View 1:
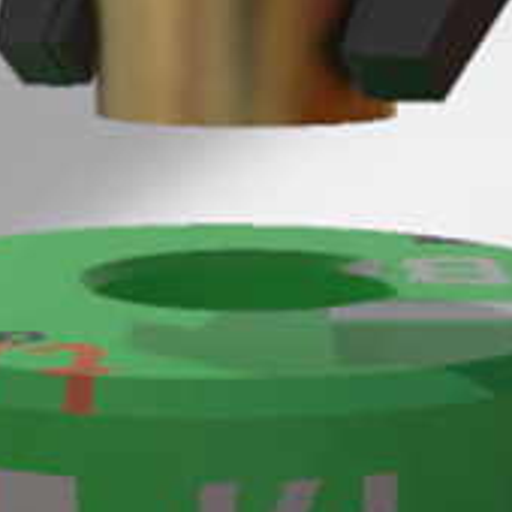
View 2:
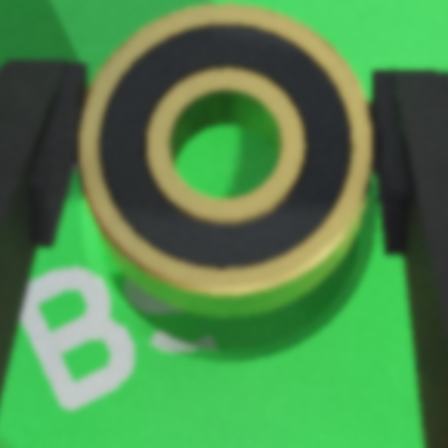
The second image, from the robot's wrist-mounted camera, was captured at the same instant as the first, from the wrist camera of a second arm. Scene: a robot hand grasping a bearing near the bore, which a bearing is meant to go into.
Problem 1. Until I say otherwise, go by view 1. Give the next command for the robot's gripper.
It's lined up and straight, so guide it straight in.
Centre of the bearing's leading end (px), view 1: (247, 113)
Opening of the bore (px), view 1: (247, 277)
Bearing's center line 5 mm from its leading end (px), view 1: (247, 34)
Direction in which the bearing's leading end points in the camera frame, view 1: [-0.01, 0.96, 0.28]
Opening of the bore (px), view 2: (229, 213)
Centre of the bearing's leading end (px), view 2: (227, 177)
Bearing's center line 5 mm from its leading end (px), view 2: (226, 157)
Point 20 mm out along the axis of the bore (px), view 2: (225, 140)
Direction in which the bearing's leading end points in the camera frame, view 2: [-0.02, 0.30, 0.95]
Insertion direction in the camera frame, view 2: [-0.02, 0.30, 0.95]
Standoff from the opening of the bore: 10.8 mm
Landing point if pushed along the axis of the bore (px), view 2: (229, 213)
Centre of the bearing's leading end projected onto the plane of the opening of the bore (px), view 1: (247, 277)
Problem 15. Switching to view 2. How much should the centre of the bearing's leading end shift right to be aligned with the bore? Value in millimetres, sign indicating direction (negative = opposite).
0.0
